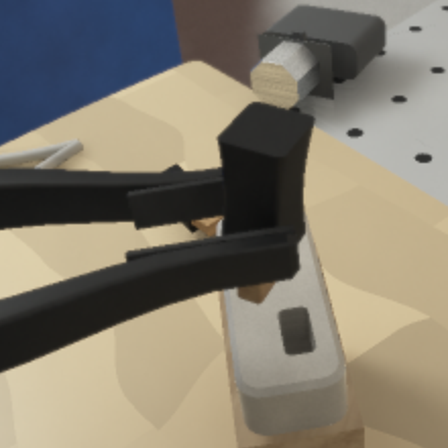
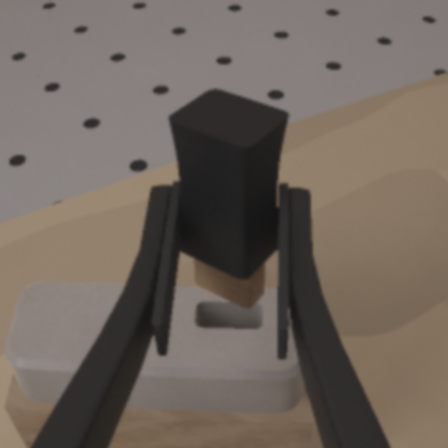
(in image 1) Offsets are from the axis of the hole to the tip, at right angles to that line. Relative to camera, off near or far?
Near

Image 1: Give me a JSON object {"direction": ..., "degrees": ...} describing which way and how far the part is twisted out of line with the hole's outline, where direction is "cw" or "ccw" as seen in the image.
{"direction": "cw", "degrees": 32}

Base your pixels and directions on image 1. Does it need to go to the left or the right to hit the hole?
right

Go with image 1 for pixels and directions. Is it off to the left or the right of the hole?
left

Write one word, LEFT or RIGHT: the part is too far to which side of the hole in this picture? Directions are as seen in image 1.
LEFT

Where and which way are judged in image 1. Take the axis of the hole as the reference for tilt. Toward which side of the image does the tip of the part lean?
Left

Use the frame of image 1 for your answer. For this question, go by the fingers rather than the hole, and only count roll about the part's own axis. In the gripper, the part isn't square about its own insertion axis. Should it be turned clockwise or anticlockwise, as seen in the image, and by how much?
anticlockwise, 32°
